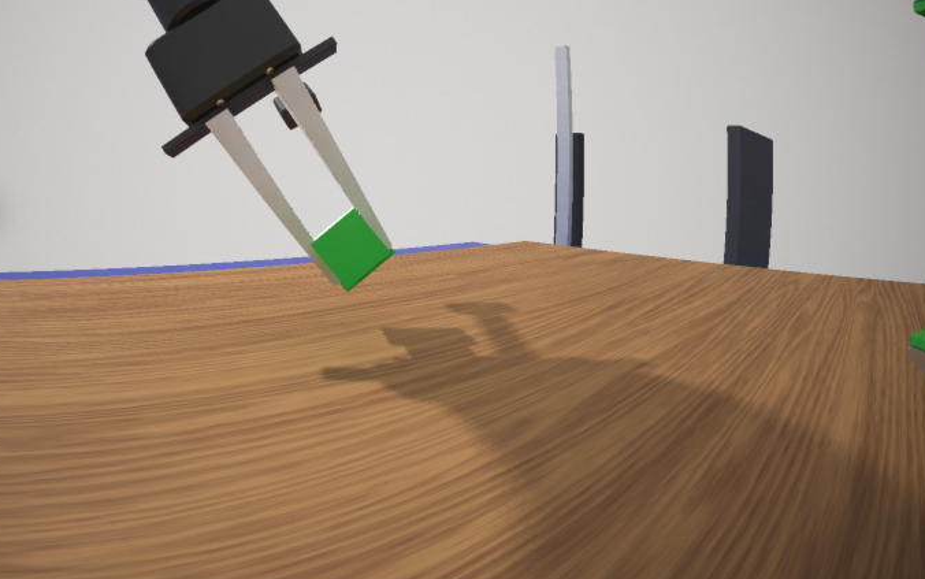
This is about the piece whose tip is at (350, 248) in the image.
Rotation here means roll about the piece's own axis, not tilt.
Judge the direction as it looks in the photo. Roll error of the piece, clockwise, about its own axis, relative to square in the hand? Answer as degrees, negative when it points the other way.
-5.6
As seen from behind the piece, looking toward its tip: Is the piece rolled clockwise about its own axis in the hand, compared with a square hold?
Yes
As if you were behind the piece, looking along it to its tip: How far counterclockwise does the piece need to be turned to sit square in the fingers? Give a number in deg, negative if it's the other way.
+5.6
